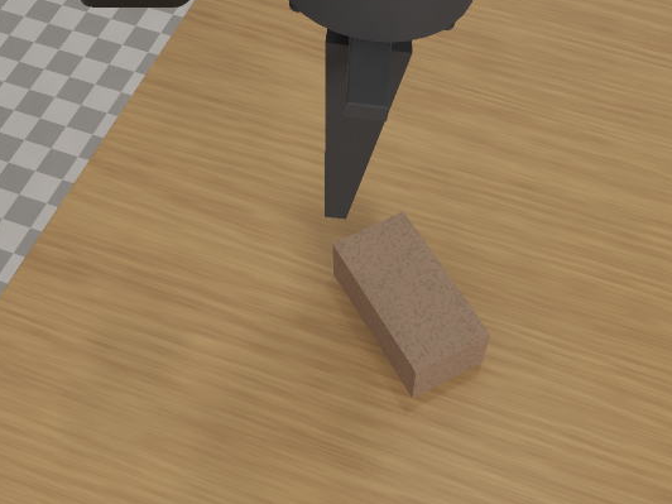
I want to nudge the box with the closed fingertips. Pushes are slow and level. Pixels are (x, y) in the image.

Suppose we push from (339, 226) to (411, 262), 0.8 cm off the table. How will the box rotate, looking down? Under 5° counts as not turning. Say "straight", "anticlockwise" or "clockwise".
clockwise
